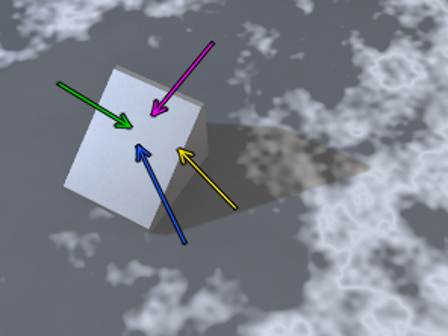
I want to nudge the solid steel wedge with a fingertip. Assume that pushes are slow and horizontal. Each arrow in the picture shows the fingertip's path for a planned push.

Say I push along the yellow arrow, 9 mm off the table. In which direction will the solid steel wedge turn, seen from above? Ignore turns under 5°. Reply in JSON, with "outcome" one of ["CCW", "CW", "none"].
{"outcome": "CCW"}
